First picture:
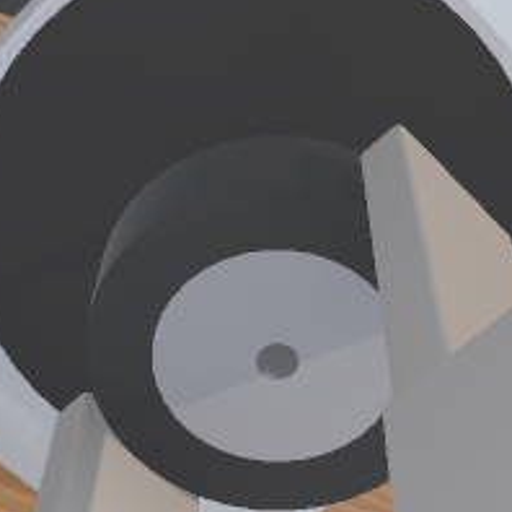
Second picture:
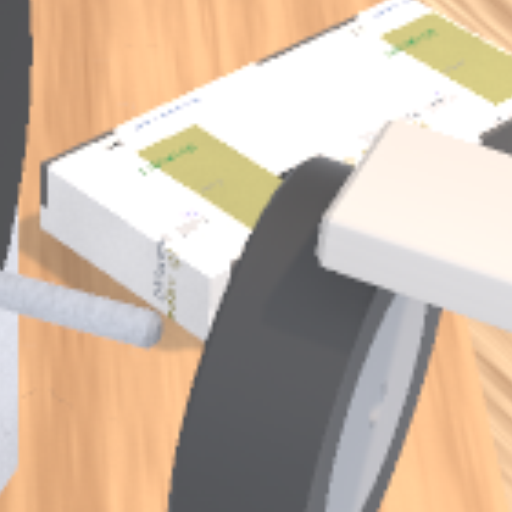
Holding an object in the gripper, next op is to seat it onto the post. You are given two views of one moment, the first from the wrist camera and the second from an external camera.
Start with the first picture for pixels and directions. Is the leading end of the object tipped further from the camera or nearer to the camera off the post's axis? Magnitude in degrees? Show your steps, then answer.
If it were straight, the object would be seen about 27° from end-on
It's seen about 30° from end-on
Its rear end leans 30 - 27 = 3° further from the camera, so its leading end points nearer to the camera
=> nearer, 3 deg

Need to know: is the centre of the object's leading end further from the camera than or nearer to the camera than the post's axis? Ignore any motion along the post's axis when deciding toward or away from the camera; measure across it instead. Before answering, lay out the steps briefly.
The first picture: leading end at (278, 299), post at (276, 282)
The second picture: leading end at (249, 360), post at (159, 332)
Let g be the gap along the axis, d the offset away from the first picture's camera, and s the offset to the right in the first picture
s ≈ -0.2 mm
In the first picture it looks 2.3 mm out along the axis: 0.45 g + 0.89 d = 2.3
In the second picture it looks 11.1 mm out along the axis: 0.96 g + 0.29 d - 0.01 s = 11.1
Solving: g = 12.7 mm, d = -3.8 mm
=> nearer

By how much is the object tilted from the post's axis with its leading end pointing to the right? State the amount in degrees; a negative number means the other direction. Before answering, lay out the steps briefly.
Leading end at (278, 299)
10 mm back along its center line: (277, 336)
If it were straight, that would be at (282, 333)
The difference has a component of 5.6 px to the left
At about 7.43 px/mm, that's 5.6 / 7.43 = 0.8 mm
Its rear end leans asin(0.8 / 10) = 5° that way, so its leading end points to the right
=> 5
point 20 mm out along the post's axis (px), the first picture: (286, 347)
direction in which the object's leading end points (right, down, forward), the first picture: [0.04, -0.48, 0.88]
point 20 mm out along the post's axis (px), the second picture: (316, 375)
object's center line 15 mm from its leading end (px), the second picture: (369, 402)
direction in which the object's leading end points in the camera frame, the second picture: [-0.91, -0.26, 0.32]
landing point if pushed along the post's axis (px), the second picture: (149, 332)
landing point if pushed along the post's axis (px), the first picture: (272, 260)
